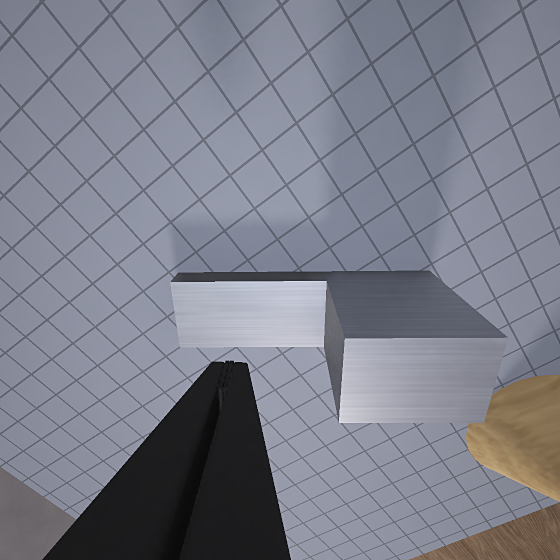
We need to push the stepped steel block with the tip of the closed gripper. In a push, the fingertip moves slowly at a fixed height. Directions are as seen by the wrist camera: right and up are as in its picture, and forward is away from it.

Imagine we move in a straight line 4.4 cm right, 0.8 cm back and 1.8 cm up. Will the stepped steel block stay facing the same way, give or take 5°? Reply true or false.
false
